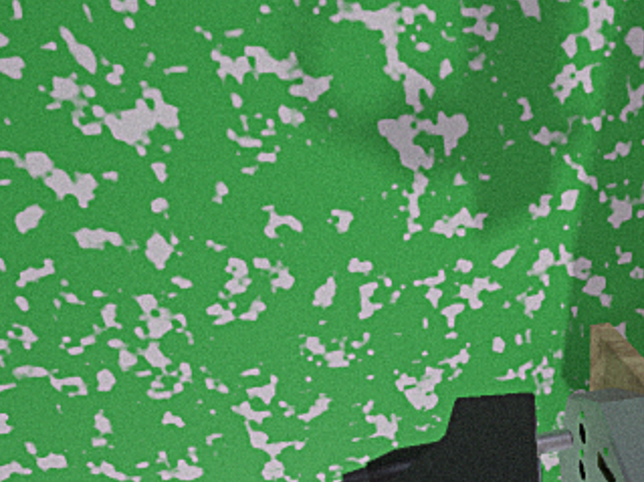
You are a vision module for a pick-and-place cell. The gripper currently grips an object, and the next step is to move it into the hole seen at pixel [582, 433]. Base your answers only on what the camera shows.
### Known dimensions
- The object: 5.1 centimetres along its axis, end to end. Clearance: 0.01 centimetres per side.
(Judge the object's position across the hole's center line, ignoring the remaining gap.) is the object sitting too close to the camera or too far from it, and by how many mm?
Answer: too close to the camera, 5.3 mm

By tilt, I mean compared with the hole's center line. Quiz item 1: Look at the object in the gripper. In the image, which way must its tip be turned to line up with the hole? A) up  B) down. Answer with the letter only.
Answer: B
